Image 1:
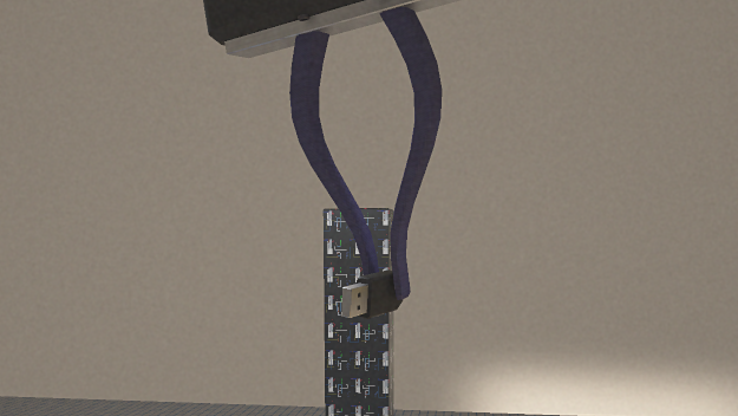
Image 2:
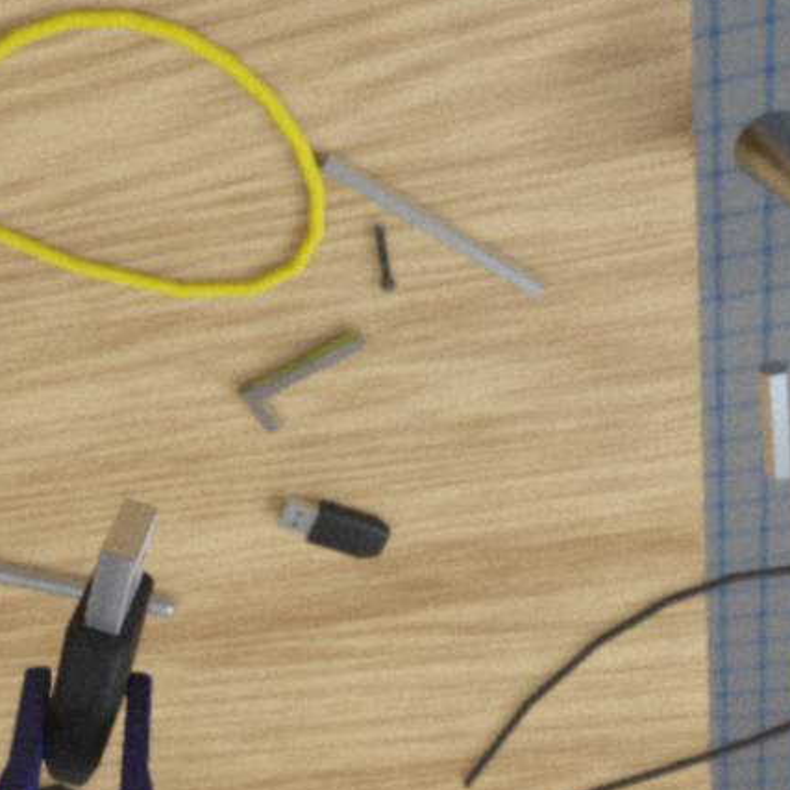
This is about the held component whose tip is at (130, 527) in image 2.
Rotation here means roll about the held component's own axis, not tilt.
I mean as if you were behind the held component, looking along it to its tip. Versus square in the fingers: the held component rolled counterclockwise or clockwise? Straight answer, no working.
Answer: counterclockwise

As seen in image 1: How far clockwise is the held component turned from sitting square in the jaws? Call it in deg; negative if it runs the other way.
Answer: 12

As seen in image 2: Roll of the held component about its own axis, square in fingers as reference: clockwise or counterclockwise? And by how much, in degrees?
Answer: clockwise, 12°

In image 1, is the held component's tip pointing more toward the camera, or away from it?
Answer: toward

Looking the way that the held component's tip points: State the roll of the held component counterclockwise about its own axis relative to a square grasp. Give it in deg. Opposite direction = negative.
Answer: 12
